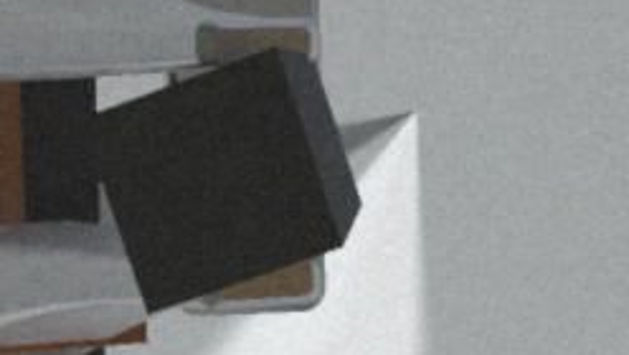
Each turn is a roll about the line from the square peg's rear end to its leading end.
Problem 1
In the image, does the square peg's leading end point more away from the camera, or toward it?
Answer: toward
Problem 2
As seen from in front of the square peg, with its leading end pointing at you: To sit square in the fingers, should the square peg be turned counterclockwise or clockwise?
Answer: clockwise
